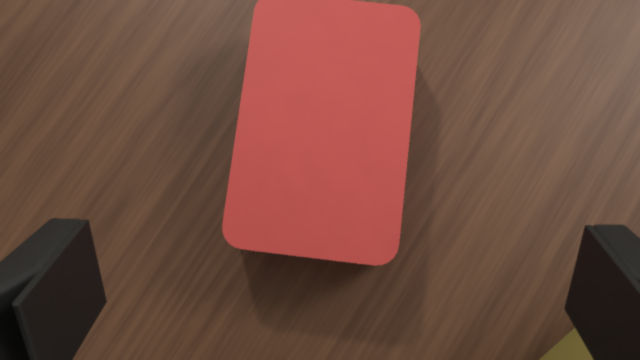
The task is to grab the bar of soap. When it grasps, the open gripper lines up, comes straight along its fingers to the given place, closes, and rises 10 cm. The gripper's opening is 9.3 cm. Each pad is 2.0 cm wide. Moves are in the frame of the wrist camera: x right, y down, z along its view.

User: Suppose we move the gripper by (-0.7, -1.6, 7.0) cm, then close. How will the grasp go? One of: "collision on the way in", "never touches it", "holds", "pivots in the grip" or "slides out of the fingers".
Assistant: holds

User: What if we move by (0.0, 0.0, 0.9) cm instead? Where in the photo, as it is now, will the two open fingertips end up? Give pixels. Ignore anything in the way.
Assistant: (115, 255) and (553, 261)

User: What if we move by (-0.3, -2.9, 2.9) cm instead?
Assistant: (132, 127) and (505, 130)

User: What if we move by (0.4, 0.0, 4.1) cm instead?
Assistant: (174, 238) and (515, 243)

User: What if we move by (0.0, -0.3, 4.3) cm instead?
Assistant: (162, 227) and (499, 231)
